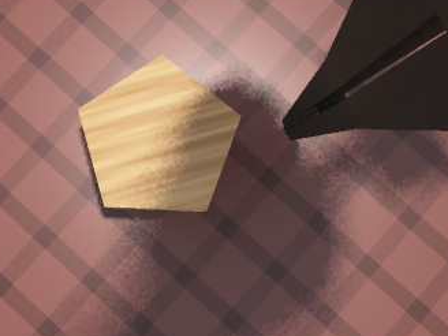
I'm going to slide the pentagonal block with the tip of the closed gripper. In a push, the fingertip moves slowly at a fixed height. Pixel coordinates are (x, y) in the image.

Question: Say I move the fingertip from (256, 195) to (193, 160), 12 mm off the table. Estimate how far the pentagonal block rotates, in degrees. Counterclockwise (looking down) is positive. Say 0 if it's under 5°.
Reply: 0
